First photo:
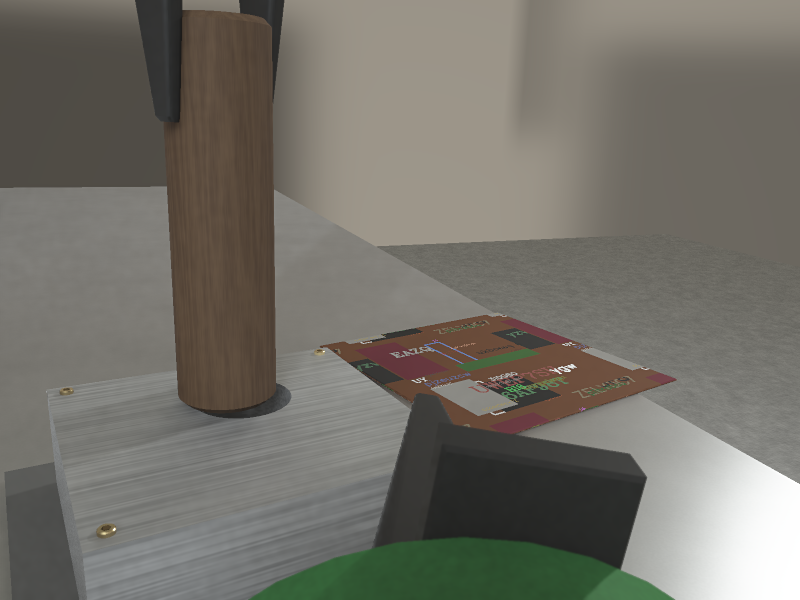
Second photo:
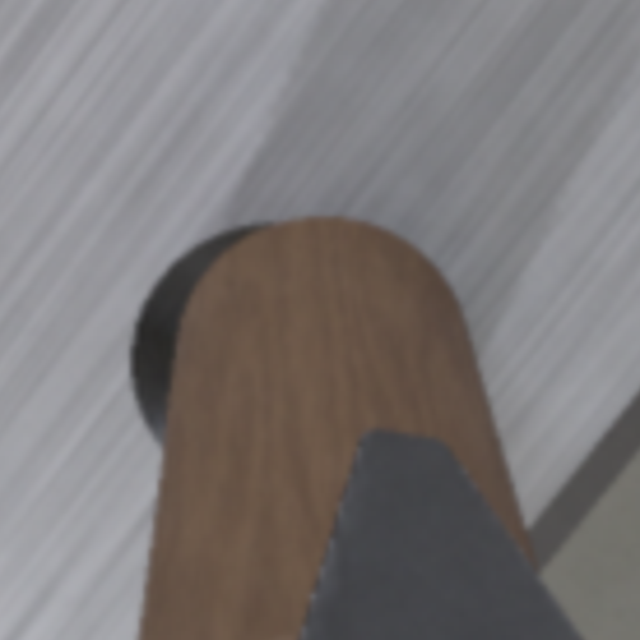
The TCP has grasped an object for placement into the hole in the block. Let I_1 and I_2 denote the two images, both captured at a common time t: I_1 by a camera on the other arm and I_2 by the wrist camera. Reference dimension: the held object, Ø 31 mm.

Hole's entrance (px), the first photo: (243,397)
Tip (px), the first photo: (228,395)
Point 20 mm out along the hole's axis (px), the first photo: (241,339)
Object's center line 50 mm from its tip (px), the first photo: (223,244)
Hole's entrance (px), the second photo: (276,363)
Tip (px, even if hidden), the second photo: (323,352)
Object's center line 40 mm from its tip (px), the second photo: (332,474)
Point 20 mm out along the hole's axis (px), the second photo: (276,420)
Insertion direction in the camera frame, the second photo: [0.00, -0.23, 0.97]
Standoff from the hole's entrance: 0.1 mm
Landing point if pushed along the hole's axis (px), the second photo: (323,352)
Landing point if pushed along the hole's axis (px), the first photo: (228,396)
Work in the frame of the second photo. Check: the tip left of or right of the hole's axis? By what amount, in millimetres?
Right, 5.0 mm
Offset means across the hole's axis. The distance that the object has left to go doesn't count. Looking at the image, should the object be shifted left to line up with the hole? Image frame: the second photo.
Yes
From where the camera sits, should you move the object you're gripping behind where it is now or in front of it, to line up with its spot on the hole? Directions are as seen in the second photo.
Behind
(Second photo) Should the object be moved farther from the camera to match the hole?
Yes
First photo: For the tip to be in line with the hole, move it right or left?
Right
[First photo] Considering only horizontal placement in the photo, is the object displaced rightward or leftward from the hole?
It's displaced leftward.
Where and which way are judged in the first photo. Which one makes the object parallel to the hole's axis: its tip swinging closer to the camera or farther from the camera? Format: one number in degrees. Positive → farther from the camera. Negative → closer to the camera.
0
